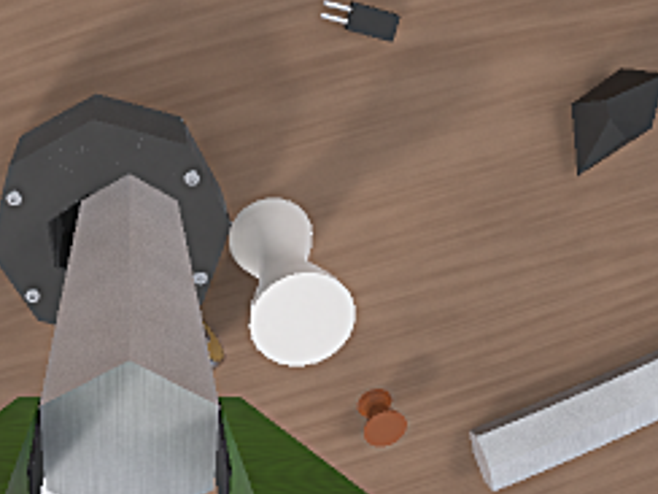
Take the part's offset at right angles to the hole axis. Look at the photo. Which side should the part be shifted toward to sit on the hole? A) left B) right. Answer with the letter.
A
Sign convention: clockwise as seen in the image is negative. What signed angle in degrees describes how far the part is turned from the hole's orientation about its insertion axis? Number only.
-7
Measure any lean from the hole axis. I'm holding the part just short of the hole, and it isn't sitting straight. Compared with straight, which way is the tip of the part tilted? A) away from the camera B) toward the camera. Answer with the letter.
A
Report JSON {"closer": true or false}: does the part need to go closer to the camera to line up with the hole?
{"closer": false}
